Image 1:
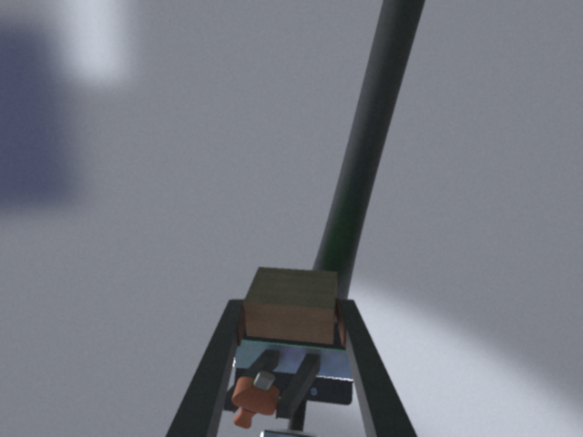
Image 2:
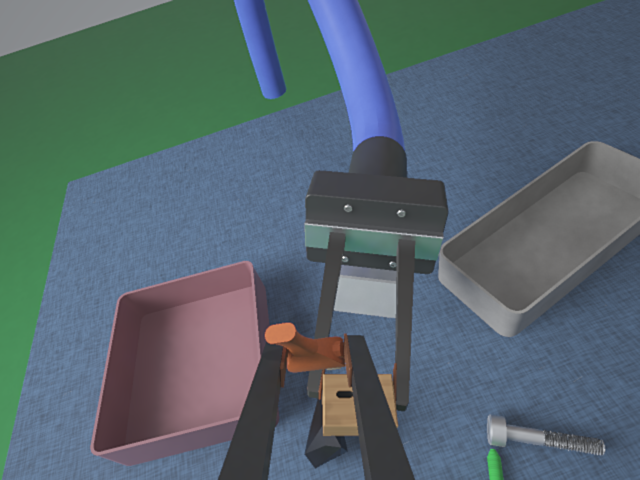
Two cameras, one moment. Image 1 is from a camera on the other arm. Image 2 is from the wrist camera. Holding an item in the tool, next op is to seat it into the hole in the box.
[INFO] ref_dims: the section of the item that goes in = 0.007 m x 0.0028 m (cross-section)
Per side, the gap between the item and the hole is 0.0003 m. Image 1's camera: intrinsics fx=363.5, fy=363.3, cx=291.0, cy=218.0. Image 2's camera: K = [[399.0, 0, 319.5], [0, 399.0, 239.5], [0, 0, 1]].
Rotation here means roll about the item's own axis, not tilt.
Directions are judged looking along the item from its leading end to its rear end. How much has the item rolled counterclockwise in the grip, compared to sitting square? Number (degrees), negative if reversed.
-2
